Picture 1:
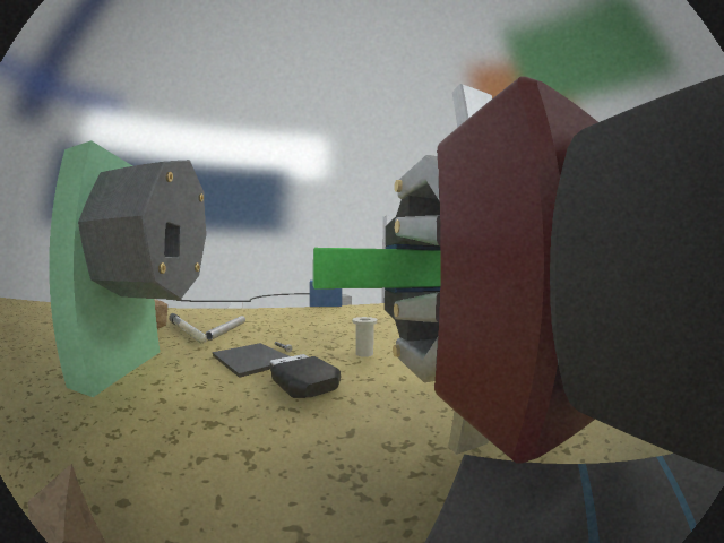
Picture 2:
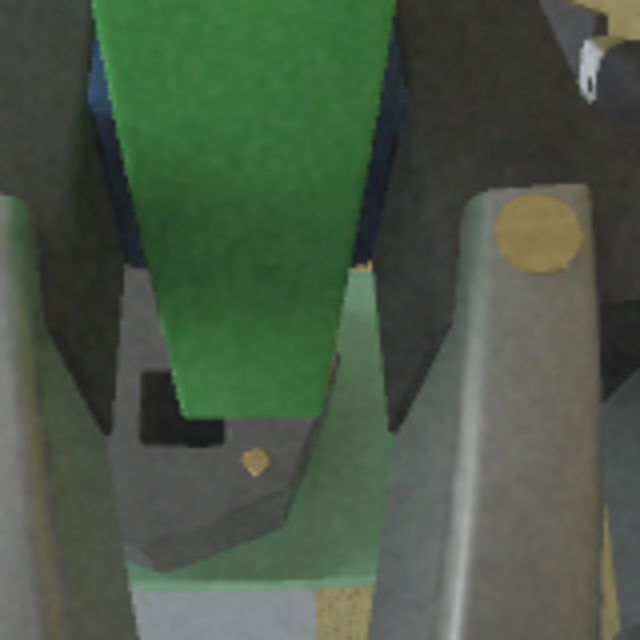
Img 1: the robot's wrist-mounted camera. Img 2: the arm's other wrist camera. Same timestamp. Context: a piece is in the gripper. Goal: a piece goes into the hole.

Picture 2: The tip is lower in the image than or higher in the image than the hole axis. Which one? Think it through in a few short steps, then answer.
Tip at [251, 355], hole at [183, 407]
Gap along the axis ≈ 67.8 mm
Pushed straight in, it lands at [252, 482]
Its miss has a component of 74.0 px down in the image
Scale that way ≈ 5.2 px/mm
Offset = 74.0 / 5.2 = 14.2 mm
=> lower
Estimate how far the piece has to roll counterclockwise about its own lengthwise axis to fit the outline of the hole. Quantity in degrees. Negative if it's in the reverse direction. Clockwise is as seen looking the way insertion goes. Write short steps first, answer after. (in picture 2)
Across its tip, its midline runs from [183, 355] to [320, 354]
Matched to the hole, that would run from [182, 356] to [320, 353]
So it's rolled about 1° clockwise
=> 1
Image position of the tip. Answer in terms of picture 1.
[313, 268]
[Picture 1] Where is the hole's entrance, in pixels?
[172, 240]
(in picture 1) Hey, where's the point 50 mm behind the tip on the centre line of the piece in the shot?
[432, 268]
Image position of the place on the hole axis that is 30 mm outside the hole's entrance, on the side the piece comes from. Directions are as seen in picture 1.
[230, 239]
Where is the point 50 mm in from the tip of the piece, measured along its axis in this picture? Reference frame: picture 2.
[246, 85]
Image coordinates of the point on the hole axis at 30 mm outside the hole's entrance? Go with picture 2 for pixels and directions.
[171, 352]
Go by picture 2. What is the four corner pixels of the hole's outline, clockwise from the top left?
[142, 369], [225, 369], [226, 446], [140, 445]
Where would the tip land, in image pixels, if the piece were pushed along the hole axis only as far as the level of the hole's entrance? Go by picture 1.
[156, 266]
